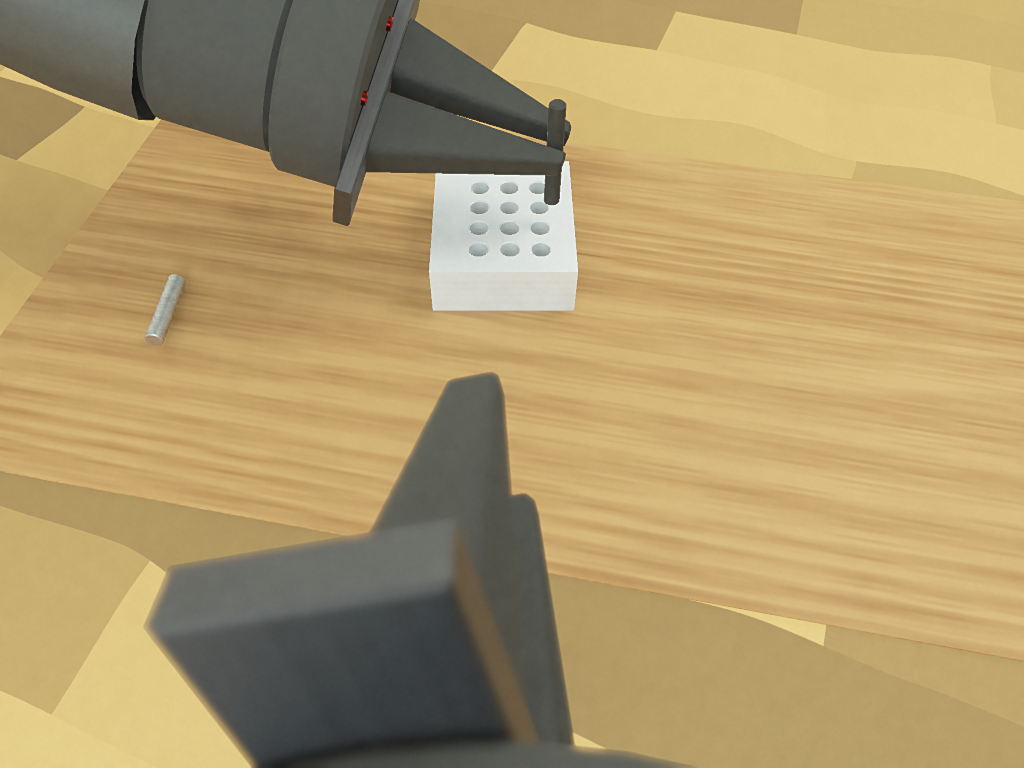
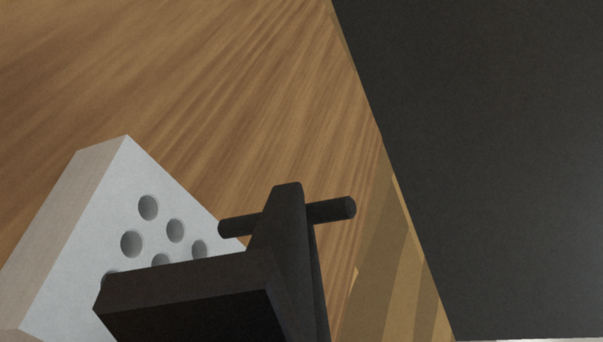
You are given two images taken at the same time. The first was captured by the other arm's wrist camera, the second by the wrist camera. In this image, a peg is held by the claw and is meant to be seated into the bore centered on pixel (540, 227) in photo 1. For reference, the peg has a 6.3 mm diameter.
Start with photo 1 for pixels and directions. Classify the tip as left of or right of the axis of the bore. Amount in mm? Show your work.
Tip at [551, 201], bore at [540, 227]
Gap along the axis ≈ 10.0 mm
Pushed straight in, it lands at [550, 221]
Its miss has a component of 9.9 px right
Scale that way ≈ 2.48 px/mm
Offset = 9.9 / 2.48 = 4.0 mm
Answer: Right, 4.0 mm
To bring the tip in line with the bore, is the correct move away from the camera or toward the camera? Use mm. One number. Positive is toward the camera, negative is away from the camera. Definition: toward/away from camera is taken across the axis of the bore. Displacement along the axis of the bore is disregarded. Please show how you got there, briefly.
Photo 1: tip at [551, 201], bore at [540, 227]
Photo 2: tip at [221, 229], bore at [200, 251]
Let g be the gap along the axis, d the offset away from photo 1's camera, and s the offset to the right in photo 1
s ≈ 4.0 mm
In photo 1 it looks 10.2 mm out along the axis: 0.74 g + 0.67 d - 0.01 s = 10.2
In photo 2 it looks 7.2 mm out along the axis: 0.76 g - 0.5 d + 0.43 s = 7.2
Solving: g = 10.0 mm, d = 4.2 mm
Answer: +4.2
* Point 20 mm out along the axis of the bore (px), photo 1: [542, 188]
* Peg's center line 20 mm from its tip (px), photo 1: [554, 160]
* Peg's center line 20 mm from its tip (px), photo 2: [275, 220]
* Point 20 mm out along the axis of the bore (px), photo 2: [251, 243]
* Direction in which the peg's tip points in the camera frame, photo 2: [-0.87, 0.19, 0.46]
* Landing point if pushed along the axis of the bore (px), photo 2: [197, 233]
